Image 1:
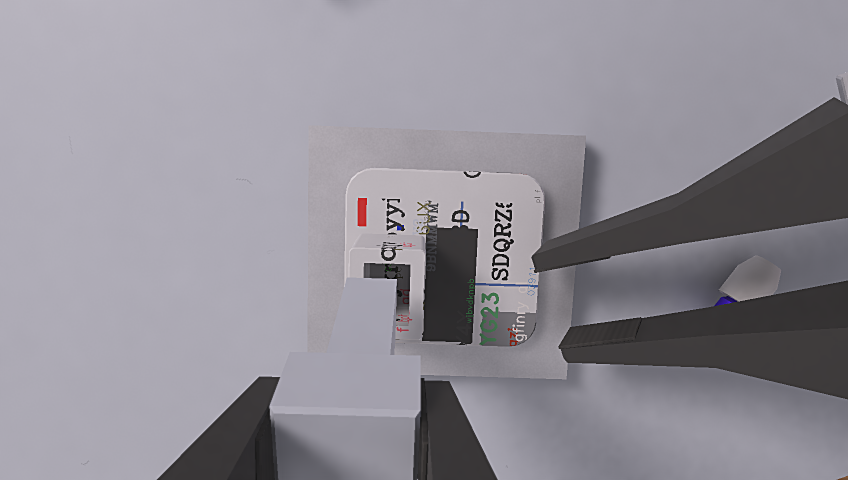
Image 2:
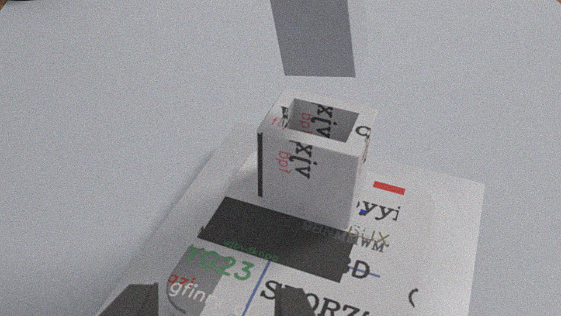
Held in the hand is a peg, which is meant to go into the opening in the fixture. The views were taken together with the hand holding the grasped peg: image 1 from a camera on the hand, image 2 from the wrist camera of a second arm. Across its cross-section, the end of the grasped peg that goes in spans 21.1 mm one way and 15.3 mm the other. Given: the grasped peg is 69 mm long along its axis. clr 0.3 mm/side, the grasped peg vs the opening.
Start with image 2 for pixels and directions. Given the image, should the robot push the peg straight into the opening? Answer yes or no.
No. Tilt the peg's rear end 12° right and 3° toward the camera, pivoting on its tip. Shift the peg 1.0 mm left and 3.5 mm toward the camera. Then guide it straight in.
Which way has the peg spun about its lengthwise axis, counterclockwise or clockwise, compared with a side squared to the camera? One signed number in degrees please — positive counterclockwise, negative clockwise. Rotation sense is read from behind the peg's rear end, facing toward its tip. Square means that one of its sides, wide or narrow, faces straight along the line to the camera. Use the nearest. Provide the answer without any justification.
-21
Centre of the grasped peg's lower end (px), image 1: (371, 308)
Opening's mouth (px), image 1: (386, 294)
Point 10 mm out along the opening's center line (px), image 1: (384, 302)
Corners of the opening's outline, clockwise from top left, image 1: (363, 262), (410, 264), (408, 326), (362, 324)
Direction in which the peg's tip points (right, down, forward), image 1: [0.00, -0.37, 0.93]
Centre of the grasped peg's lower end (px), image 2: (327, 63)
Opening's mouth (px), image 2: (318, 119)
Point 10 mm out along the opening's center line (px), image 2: (321, 92)
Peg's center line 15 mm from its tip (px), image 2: (320, 14)
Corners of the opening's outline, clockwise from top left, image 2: (294, 98), (359, 113), (346, 143), (276, 125)
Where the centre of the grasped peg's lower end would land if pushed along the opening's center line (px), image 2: (322, 113)
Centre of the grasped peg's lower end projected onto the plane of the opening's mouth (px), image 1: (375, 294)
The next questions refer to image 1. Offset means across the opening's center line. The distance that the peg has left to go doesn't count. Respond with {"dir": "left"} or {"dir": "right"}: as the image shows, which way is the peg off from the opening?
{"dir": "left"}
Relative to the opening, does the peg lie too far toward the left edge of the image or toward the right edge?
It lies too far toward the left edge.
